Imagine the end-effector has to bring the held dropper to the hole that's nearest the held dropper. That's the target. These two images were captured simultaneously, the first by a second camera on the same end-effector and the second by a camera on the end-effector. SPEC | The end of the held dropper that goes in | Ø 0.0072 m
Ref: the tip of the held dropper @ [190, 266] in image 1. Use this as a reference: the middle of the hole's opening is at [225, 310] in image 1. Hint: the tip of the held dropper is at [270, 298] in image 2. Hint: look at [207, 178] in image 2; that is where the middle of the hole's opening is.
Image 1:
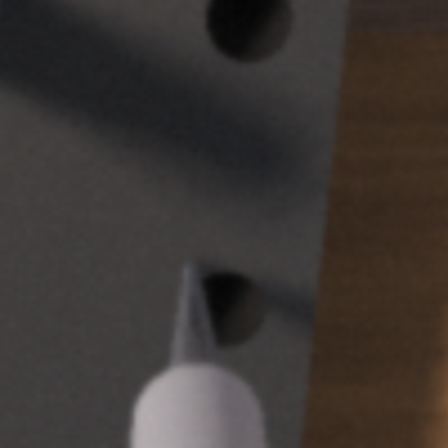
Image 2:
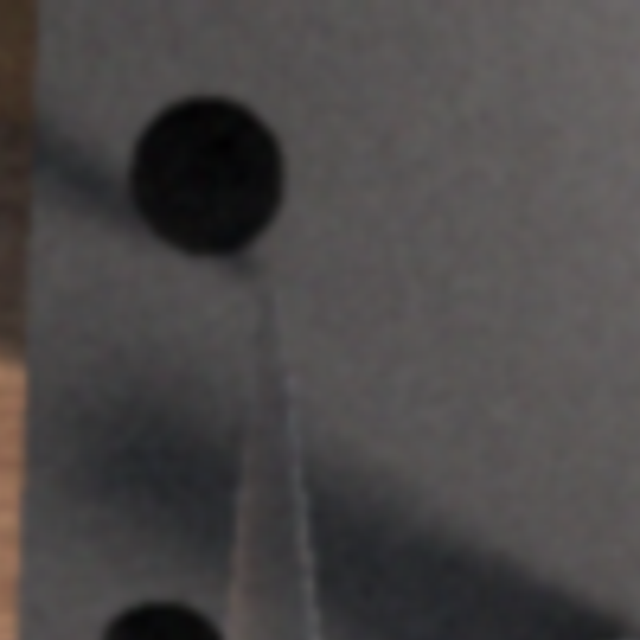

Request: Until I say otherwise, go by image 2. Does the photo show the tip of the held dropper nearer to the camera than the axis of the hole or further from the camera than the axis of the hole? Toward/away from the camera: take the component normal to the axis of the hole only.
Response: Further

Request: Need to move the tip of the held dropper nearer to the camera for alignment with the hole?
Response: Yes

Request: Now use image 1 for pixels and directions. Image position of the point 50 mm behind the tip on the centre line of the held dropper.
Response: [197, 408]

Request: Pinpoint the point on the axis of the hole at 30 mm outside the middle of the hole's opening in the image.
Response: [234, 397]

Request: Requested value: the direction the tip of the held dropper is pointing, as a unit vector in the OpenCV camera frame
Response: [0.00, -0.43, 0.90]

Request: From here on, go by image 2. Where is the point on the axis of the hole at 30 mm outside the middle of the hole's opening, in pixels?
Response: [199, 411]

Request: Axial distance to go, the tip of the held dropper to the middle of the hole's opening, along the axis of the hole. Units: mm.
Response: 2.4 mm

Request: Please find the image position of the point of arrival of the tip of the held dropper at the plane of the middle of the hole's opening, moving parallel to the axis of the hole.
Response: [270, 281]

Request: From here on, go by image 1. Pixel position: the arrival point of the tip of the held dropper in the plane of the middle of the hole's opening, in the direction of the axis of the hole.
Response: [190, 260]

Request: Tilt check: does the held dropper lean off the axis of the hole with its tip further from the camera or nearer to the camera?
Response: Further
